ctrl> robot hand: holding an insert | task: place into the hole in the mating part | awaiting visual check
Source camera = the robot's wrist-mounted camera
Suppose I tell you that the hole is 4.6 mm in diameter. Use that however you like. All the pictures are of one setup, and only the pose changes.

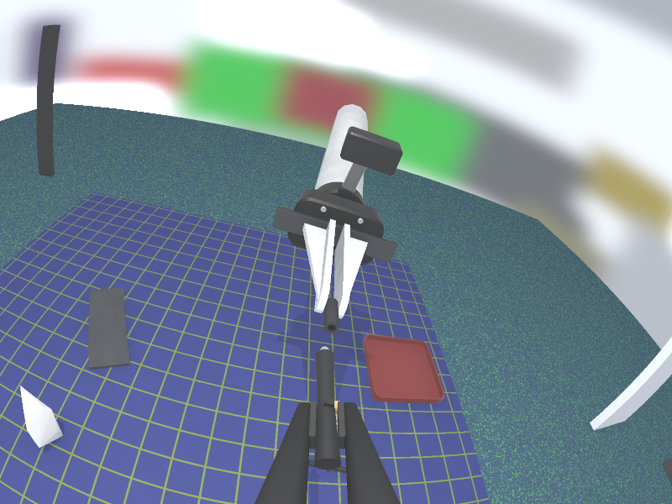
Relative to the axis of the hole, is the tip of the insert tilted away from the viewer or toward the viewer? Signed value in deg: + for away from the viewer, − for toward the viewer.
0
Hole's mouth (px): x=331, y=328
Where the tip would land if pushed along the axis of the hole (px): x=324, y=320
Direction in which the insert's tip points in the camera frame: [-0.02, -0.42, 0.91]

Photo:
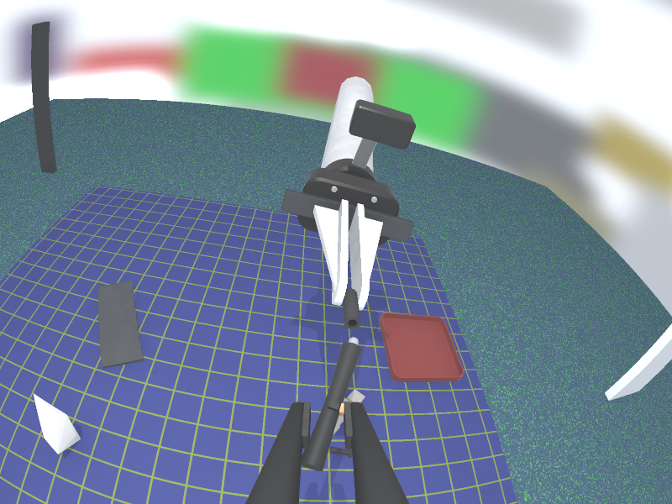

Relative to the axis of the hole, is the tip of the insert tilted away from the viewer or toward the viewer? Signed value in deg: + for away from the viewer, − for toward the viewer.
-8
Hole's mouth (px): x=352, y=323
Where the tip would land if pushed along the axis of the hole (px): x=352, y=317
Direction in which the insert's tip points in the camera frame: [0.30, -0.60, 0.74]
